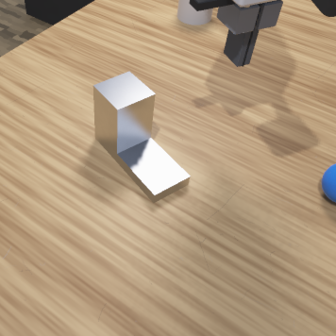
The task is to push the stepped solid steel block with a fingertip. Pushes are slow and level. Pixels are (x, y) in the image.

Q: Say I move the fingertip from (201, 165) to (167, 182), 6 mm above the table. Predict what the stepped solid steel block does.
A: It slides, and turns clockwise by about 20° (seen from above).
